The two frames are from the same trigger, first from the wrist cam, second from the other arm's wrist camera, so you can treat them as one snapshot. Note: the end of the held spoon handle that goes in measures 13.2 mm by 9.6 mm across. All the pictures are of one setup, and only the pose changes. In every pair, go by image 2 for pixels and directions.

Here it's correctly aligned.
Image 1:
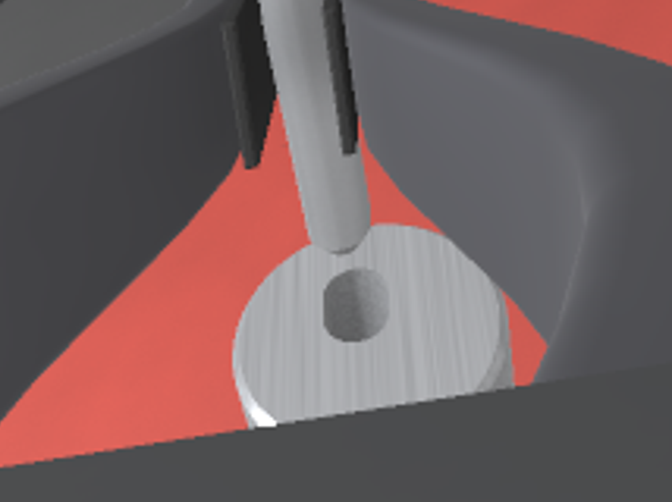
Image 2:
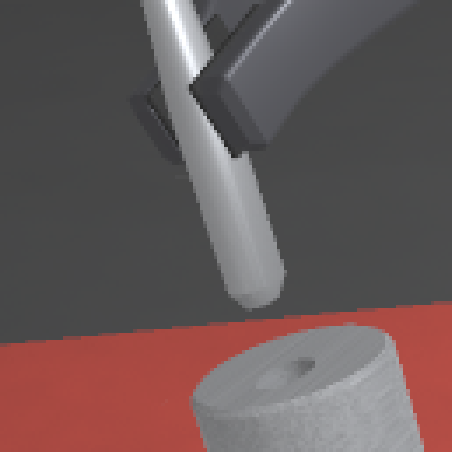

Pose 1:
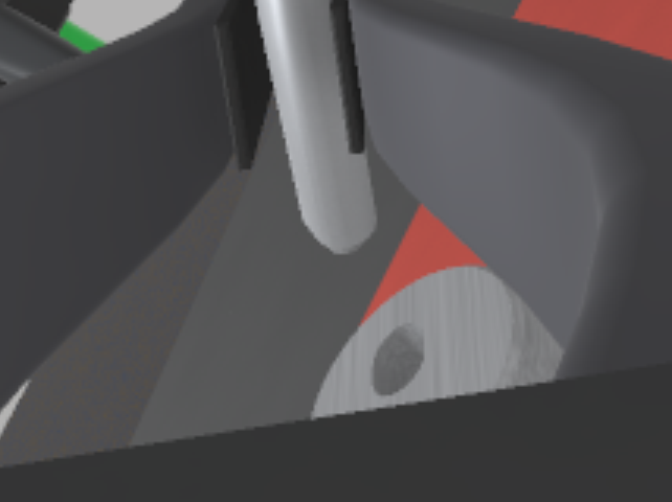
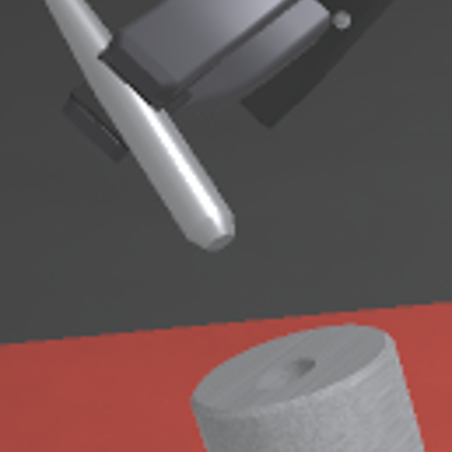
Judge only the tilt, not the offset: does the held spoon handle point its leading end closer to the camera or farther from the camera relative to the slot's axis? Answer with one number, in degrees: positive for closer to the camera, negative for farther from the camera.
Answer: 29
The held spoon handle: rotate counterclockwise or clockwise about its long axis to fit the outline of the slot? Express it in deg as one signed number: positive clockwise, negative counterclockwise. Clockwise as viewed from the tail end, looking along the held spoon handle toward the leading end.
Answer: 28
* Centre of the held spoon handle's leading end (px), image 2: (220, 242)
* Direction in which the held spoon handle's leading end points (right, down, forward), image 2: [0.52, 0.83, -0.21]
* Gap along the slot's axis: 28 mm

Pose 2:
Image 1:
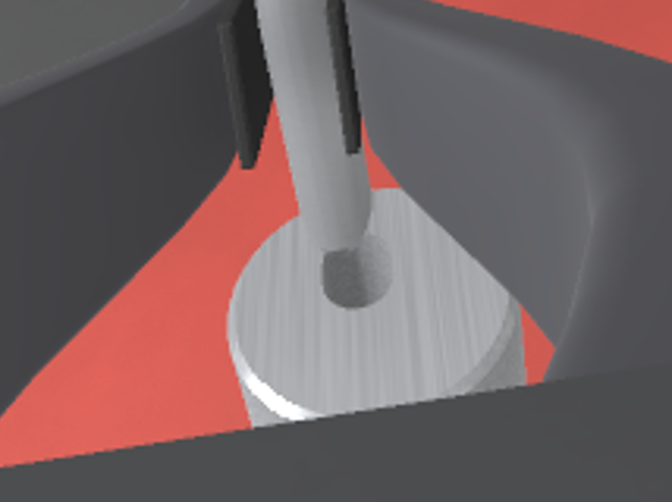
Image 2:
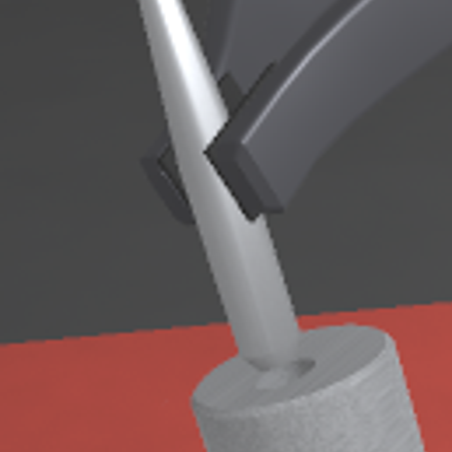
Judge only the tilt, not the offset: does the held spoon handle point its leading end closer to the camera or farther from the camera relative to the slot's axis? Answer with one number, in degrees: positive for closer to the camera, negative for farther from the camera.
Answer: 0
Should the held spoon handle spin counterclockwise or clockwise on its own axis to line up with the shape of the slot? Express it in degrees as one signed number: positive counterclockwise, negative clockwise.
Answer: 15
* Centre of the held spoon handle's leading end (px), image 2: (276, 363)
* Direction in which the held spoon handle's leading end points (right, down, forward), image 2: [0.30, 0.91, 0.29]
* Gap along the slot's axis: 4 mm
